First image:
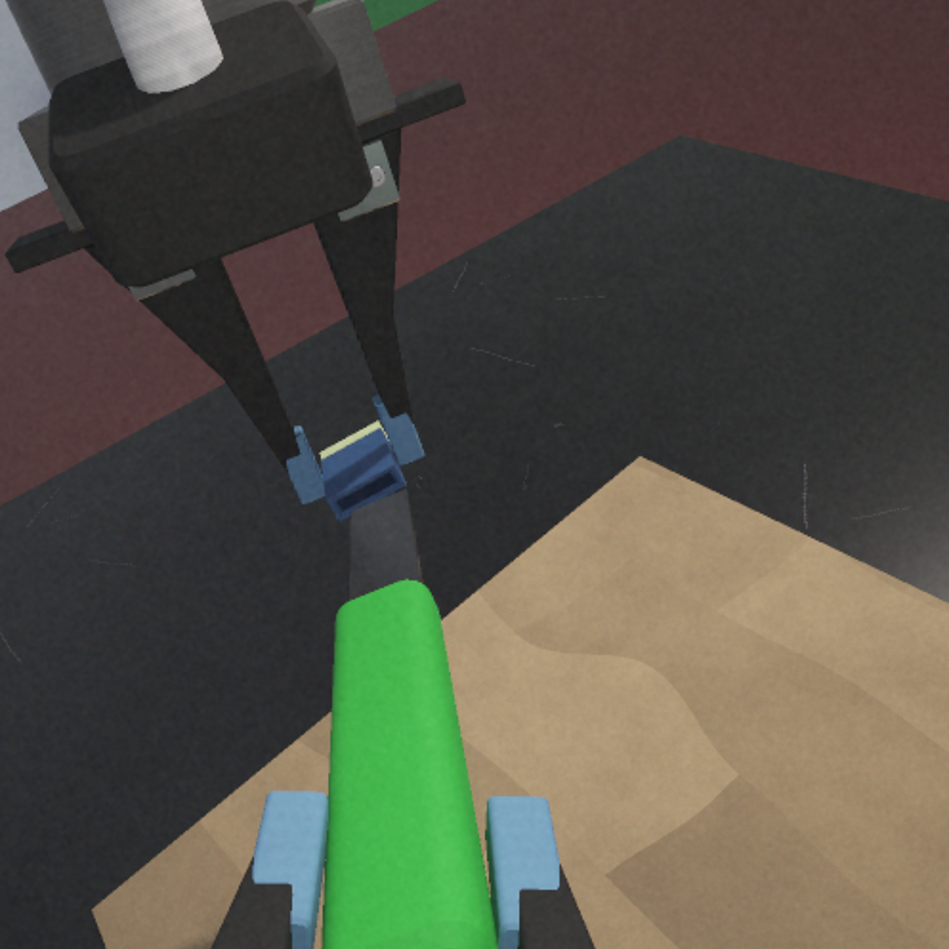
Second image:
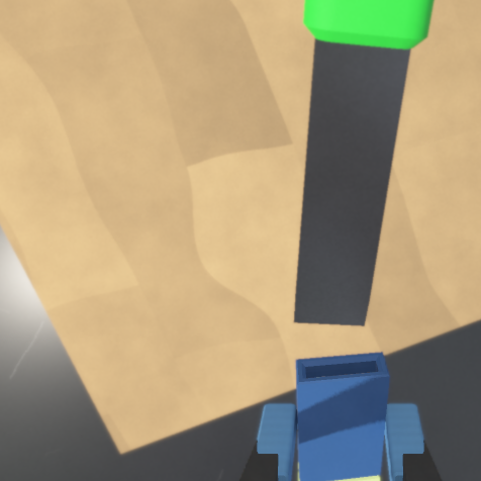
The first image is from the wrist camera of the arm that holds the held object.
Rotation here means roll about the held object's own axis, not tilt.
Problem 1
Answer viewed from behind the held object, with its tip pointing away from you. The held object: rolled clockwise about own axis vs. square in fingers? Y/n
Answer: No
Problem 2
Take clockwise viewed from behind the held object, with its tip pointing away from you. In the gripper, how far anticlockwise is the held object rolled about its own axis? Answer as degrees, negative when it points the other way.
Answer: 23
